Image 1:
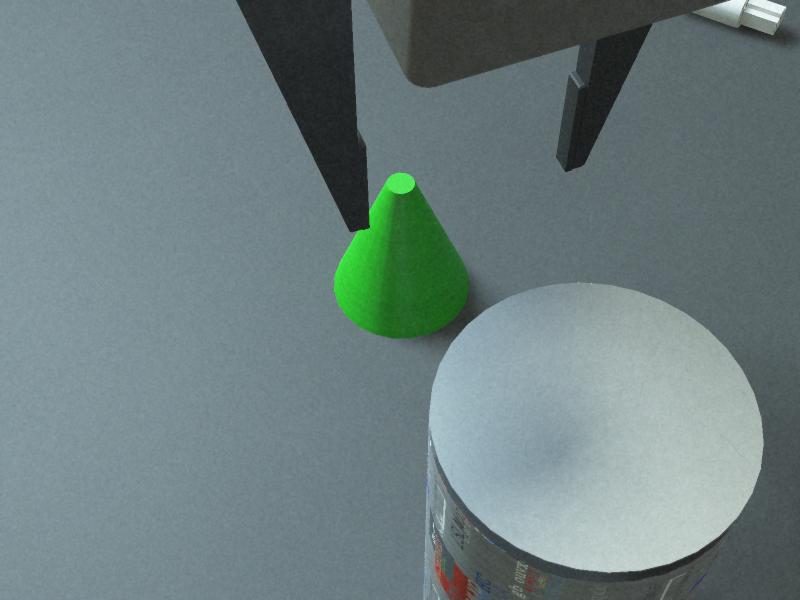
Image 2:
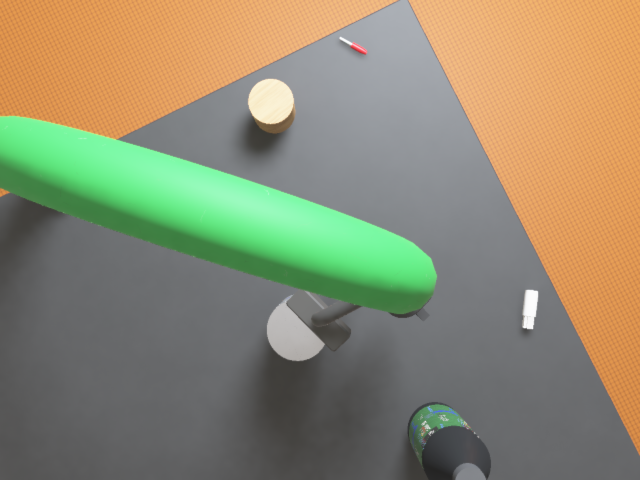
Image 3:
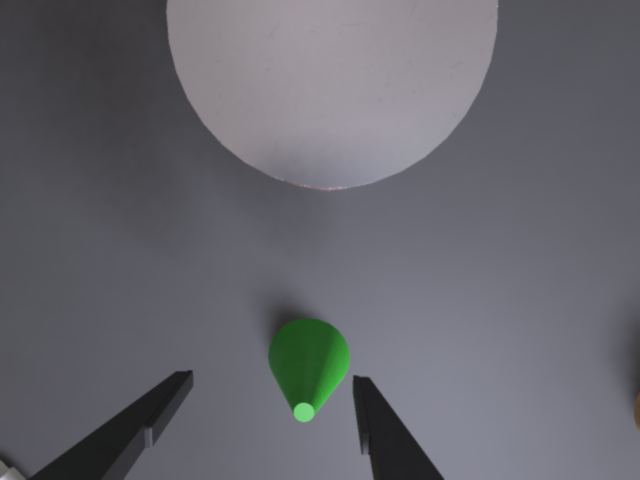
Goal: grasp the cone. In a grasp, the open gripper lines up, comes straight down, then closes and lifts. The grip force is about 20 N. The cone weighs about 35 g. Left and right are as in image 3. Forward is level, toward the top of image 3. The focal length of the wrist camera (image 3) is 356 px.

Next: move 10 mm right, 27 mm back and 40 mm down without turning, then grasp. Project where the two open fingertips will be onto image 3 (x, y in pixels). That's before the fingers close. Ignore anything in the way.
[243, 387] and [364, 390]

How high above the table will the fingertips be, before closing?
28 mm

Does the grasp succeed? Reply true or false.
true

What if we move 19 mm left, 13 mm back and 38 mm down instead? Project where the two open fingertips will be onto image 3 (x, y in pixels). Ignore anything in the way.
[184, 363] and [308, 367]

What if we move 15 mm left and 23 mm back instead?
[159, 432] and [314, 437]

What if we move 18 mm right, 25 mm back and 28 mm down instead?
[255, 396] and [385, 400]

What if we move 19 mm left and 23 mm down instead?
[170, 352] and [307, 356]

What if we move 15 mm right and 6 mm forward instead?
[232, 363] and [392, 368]

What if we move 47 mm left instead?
[74, 377] and [232, 382]

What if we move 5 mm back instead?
[194, 389] and [352, 394]
